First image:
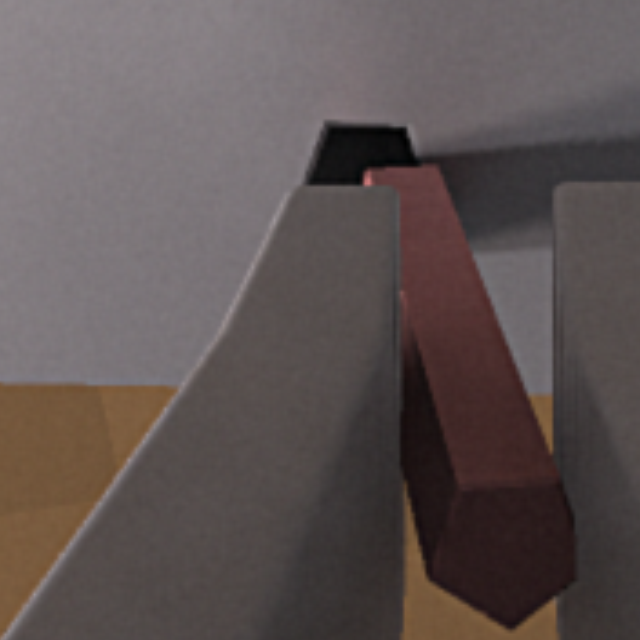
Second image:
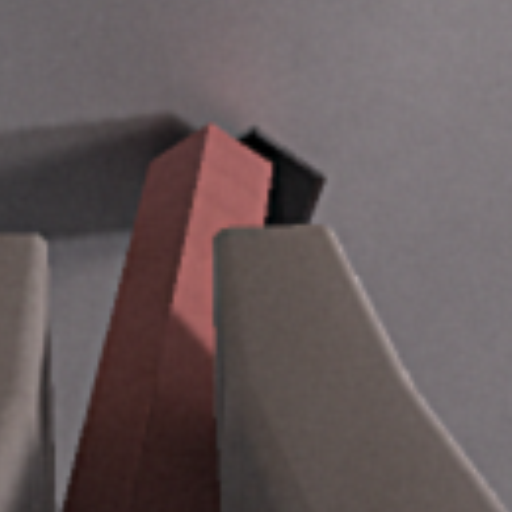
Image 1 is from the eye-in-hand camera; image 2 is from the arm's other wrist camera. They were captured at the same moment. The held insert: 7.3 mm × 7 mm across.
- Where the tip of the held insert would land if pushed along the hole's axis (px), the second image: (211, 171)
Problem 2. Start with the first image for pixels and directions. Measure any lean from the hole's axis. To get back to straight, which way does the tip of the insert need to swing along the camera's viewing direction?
Toward the camera
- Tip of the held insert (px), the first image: (403, 213)
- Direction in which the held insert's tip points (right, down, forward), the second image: [0.09, -0.27, 0.96]
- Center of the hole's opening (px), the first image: (366, 178)
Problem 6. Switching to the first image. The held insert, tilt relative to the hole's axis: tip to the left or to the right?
Left
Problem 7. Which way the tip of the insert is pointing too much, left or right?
It points too much to the left.
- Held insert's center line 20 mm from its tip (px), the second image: (180, 341)
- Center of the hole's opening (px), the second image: (251, 199)
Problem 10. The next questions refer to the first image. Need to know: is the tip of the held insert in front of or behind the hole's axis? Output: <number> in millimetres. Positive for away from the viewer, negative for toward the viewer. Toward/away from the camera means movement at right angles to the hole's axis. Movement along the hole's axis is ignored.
1.6
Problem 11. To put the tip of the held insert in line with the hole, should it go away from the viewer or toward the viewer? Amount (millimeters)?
1.6 mm toward
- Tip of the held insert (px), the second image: (211, 180)
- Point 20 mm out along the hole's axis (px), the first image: (352, 302)
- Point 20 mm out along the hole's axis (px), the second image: (269, 330)
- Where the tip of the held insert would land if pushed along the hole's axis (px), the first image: (403, 204)
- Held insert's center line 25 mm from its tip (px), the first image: (444, 342)
